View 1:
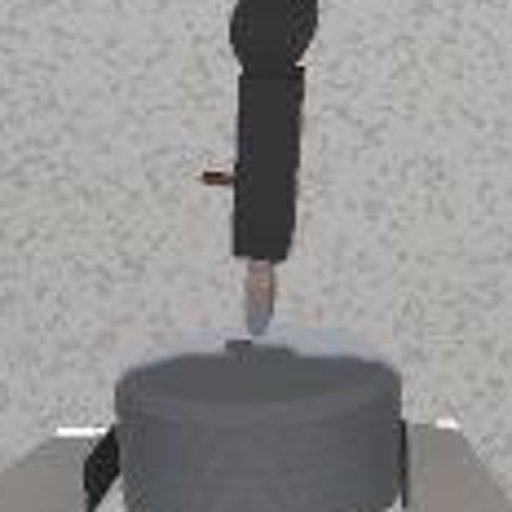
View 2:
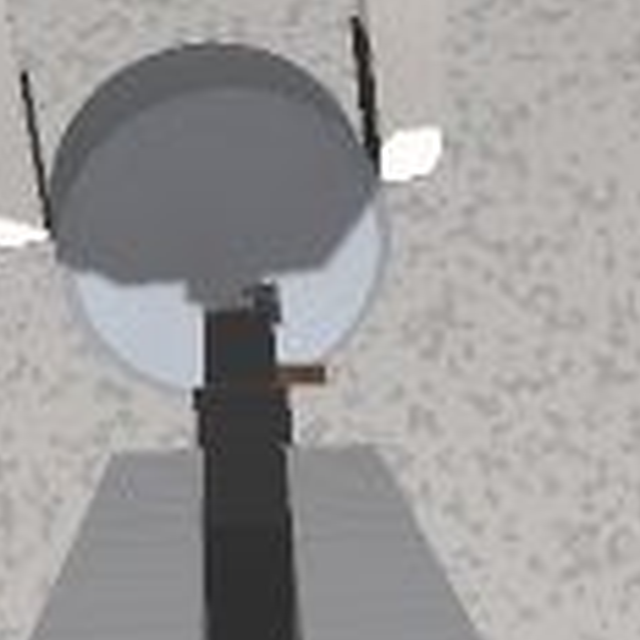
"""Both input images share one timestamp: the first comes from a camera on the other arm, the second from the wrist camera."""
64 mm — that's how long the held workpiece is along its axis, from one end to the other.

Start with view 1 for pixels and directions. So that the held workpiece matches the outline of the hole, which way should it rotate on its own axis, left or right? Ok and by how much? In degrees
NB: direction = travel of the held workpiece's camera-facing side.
Unclear from this view: somewhere between 18° left and 17° right. A closer look or another angle would help.
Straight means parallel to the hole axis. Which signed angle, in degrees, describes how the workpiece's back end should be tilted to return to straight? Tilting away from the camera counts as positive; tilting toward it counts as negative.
+8°
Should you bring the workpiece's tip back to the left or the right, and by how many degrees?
The right, 5°
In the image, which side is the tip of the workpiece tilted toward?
Left
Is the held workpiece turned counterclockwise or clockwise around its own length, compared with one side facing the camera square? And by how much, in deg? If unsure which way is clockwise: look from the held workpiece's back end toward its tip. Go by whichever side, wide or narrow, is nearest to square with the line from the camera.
Unclear from this view: somewhere between 46° clockwise and 14° counterclockwise. A closer look or another angle would help.
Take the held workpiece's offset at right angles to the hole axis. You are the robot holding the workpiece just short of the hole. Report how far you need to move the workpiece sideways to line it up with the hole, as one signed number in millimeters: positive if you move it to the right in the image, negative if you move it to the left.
-2 mm
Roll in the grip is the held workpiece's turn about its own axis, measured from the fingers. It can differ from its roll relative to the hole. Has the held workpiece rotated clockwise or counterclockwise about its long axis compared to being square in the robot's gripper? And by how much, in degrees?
Unclear from this view: somewhere between 29° clockwise and 6° counterclockwise. I'd look again from closer, or from another side.
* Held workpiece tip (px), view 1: [258, 333]
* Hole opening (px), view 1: [238, 345]
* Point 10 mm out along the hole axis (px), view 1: [234, 268]
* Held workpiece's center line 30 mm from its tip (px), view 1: [271, 97]
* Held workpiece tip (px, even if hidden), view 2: [238, 307]
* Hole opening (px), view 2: [263, 306]
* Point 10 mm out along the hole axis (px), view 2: [278, 350]
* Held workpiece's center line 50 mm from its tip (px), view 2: [246, 518]
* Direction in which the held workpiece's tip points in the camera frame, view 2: [0.02, -0.15, 0.99]
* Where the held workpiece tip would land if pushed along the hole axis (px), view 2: [236, 299]
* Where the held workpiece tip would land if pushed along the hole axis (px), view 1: [258, 348]
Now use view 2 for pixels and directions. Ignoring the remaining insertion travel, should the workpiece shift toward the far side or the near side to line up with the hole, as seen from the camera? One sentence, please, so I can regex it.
It should shift toward the far side.
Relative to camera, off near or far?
Near
